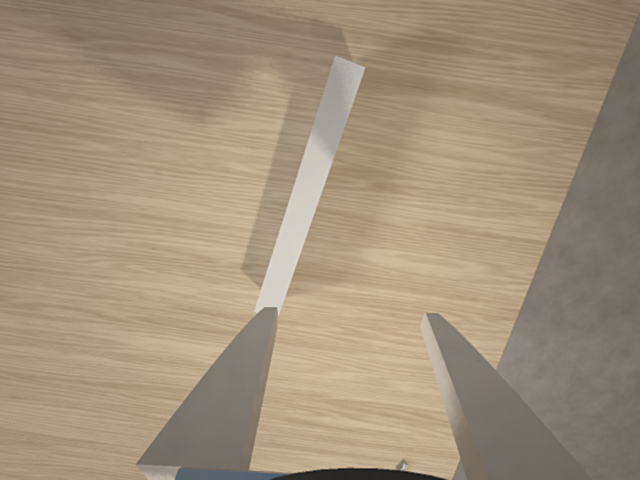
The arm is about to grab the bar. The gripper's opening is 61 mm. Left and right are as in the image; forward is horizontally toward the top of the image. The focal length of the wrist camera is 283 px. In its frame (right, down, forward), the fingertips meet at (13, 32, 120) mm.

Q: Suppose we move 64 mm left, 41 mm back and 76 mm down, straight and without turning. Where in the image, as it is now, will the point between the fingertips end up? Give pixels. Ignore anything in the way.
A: (253, 305)

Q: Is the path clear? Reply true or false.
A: true
